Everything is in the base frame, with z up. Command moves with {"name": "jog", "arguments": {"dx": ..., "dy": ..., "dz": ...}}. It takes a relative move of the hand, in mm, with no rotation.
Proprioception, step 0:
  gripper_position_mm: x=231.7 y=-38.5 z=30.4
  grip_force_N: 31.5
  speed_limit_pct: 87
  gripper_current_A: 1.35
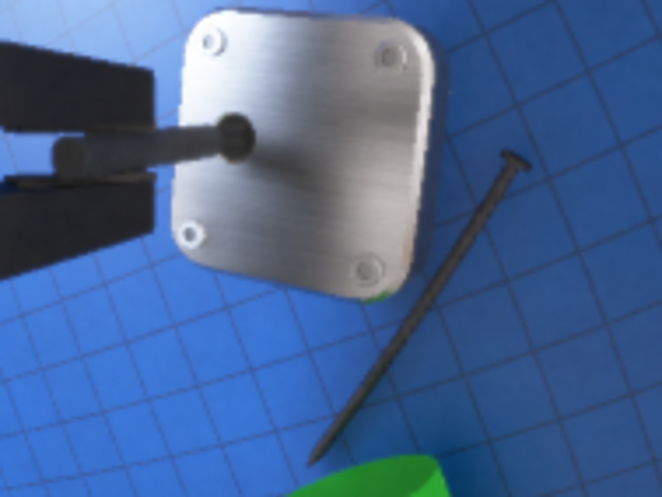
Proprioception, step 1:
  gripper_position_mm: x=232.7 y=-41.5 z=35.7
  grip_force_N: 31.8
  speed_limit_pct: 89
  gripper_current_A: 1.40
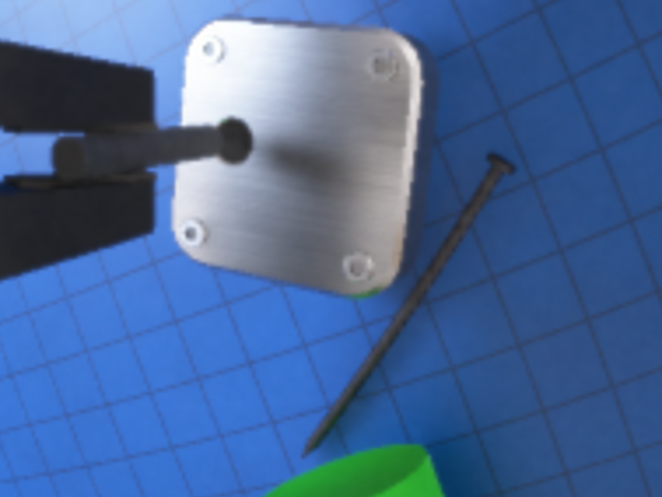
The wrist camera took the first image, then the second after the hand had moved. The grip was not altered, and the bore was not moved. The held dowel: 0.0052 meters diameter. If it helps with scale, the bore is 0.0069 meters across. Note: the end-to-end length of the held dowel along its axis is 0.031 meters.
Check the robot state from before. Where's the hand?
x=232.7 y=-41.5 z=35.7

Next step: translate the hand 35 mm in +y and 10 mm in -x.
{"name": "jog", "arguments": {"dx": -10.0, "dy": 35.0, "dz": 0.0}}

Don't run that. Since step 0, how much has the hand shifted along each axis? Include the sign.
x=1.0 y=-3.0 z=5.3
